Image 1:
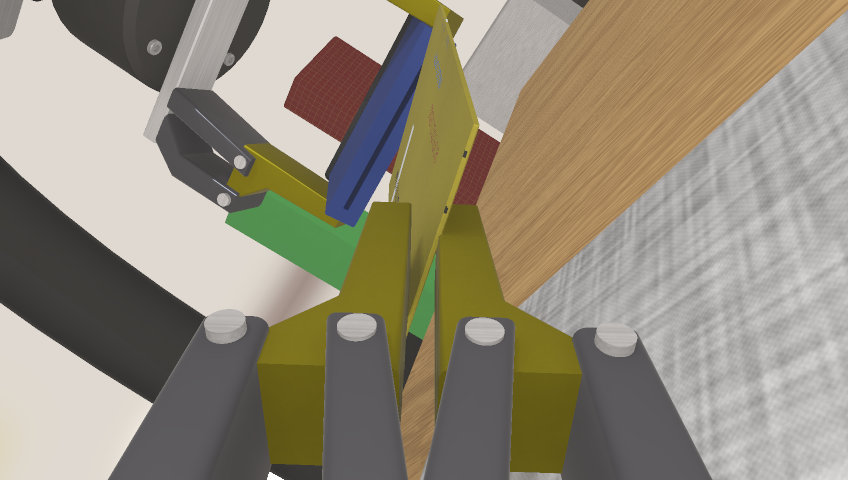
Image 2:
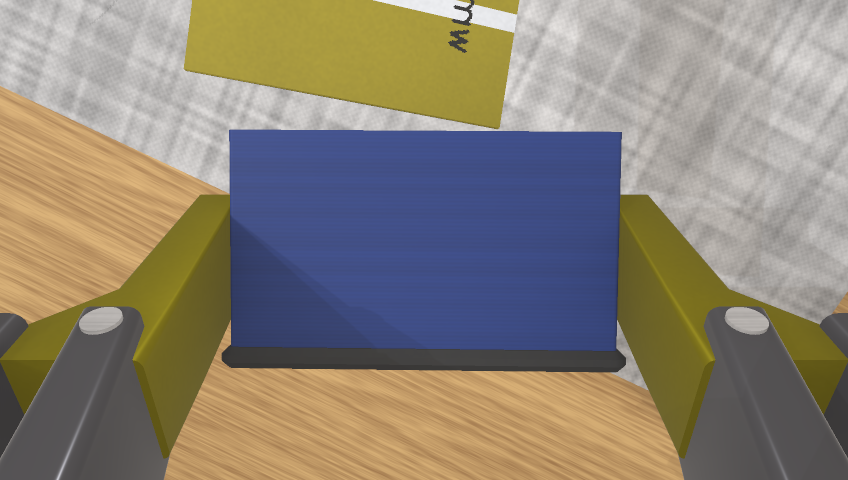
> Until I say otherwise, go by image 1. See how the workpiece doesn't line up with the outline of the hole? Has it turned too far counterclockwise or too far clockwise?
counterclockwise
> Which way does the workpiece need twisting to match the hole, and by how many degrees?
Clockwise, 15°
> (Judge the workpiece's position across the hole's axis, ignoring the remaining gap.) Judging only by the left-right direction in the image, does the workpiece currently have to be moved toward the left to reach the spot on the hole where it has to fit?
Yes
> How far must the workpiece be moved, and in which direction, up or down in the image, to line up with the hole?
10.4 mm down
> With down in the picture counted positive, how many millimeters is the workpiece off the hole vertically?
-10.4 mm
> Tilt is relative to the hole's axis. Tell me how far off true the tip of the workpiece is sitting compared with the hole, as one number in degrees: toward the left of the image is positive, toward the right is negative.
-4°
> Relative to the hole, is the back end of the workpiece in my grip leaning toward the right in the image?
No
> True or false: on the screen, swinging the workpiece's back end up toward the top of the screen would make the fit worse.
False
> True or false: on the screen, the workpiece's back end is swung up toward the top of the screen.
False
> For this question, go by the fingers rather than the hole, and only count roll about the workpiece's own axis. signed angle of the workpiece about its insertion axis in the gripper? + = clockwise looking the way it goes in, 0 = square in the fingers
+14°
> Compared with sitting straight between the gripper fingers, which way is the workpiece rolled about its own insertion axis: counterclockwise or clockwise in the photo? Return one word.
clockwise
